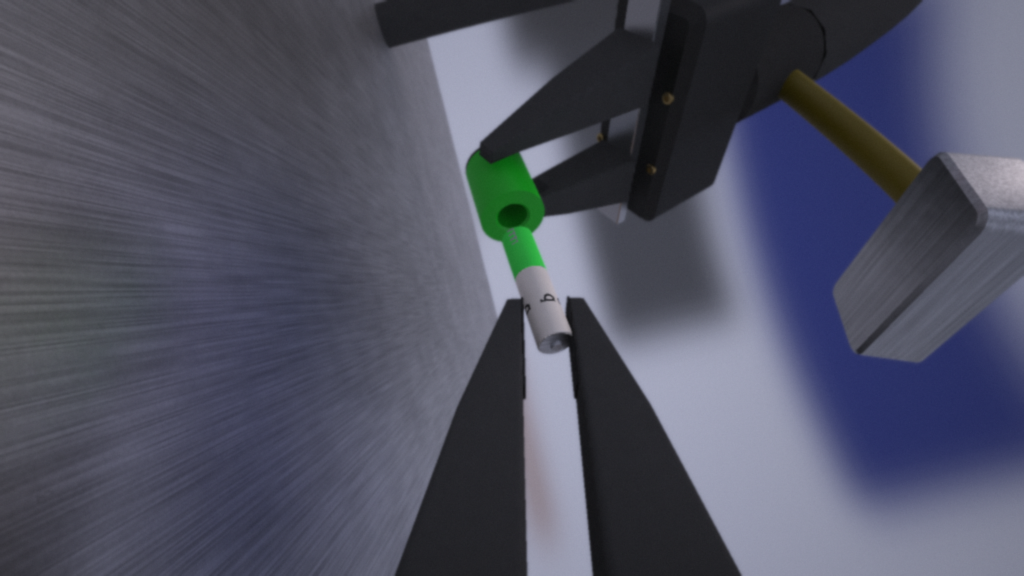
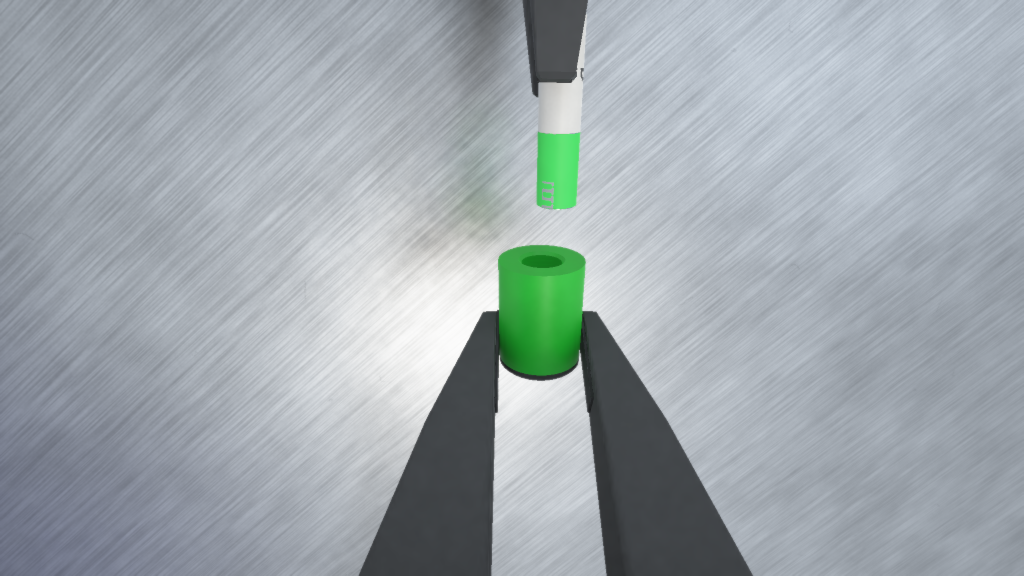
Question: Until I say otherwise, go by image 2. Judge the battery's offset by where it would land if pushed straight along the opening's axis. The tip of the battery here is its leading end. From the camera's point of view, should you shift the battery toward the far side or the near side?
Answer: The near side
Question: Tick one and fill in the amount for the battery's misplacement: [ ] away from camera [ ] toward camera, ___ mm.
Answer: Away from camera, 2 mm
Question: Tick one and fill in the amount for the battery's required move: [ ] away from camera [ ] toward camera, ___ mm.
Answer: Toward camera, 2 mm
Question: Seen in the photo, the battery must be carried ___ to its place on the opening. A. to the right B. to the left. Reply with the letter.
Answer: B
